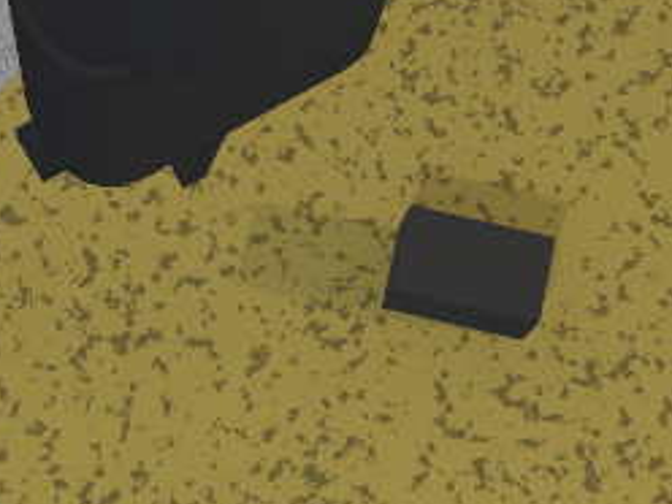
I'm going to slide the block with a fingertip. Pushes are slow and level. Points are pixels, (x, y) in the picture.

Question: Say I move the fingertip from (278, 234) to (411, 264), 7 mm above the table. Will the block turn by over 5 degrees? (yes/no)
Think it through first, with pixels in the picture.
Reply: In the picture, it goes mostly right.
The center of mass is at (467, 273).
The push's line passes through the center of mass.
Pushing right, through the center of mass, slides it with almost no turn.
Answer: no
